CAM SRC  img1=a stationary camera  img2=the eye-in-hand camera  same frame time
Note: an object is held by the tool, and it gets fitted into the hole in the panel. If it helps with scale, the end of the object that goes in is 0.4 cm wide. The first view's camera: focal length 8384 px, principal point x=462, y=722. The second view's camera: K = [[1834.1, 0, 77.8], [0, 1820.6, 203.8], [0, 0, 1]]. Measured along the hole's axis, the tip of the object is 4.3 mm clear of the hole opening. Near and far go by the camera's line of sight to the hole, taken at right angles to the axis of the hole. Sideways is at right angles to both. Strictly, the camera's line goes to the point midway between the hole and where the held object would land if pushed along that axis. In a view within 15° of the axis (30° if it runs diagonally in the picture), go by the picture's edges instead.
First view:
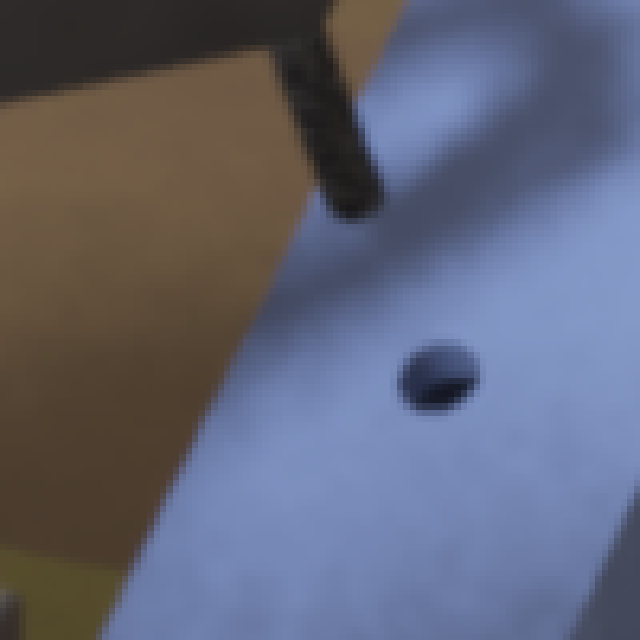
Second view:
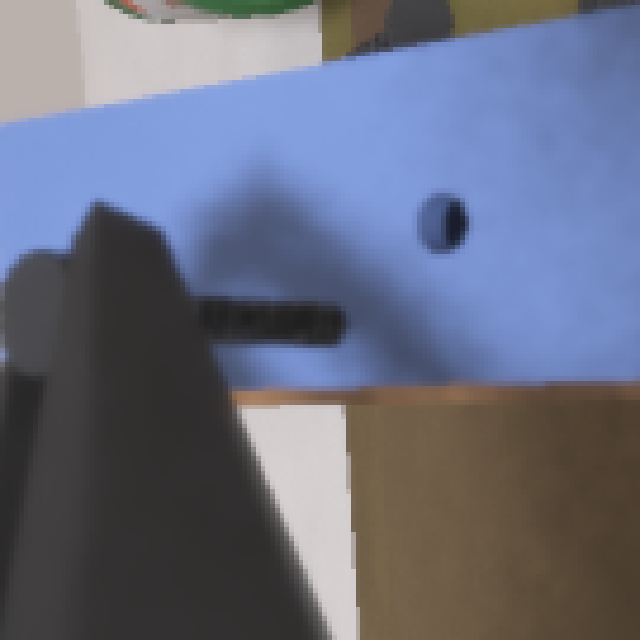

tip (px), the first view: x=356, y=199
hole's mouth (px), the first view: x=439, y=377
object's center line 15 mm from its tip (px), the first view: x=299, y=48
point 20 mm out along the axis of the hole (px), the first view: x=348, y=193
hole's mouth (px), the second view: x=442, y=223
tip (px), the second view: x=332, y=325
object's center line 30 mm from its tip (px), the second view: x=62, y=314
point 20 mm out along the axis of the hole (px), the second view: x=289, y=213
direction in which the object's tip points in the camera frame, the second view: [0.77, 0.07, 0.64]
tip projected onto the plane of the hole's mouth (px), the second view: x=363, y=325
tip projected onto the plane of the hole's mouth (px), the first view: x=375, y=239
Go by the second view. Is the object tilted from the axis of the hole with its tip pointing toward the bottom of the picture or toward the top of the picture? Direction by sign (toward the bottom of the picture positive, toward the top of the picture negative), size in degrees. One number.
1
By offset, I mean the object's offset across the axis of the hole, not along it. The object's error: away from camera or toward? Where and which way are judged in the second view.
Away from the camera.
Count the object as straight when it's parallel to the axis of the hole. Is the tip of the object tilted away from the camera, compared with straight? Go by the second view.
No
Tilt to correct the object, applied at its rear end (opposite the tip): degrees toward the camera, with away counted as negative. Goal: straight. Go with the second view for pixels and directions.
4°
